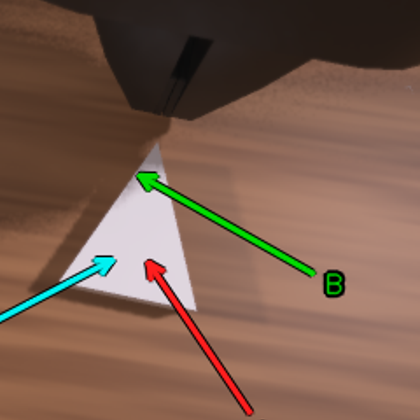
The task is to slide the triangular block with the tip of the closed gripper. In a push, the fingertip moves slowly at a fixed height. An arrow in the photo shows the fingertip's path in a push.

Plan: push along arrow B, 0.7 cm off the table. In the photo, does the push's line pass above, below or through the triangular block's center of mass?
Above it

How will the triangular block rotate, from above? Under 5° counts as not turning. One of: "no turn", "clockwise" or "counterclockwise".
counterclockwise
